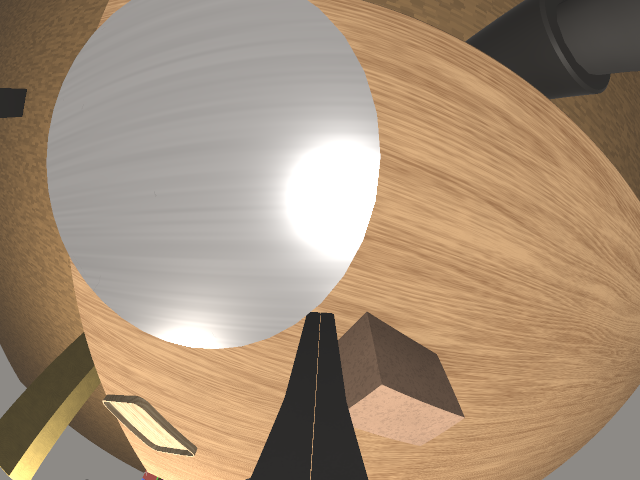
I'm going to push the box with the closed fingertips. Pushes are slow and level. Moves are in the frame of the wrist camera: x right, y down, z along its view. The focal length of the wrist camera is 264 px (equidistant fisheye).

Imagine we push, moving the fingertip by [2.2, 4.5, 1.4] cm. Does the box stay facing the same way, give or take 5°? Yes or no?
No
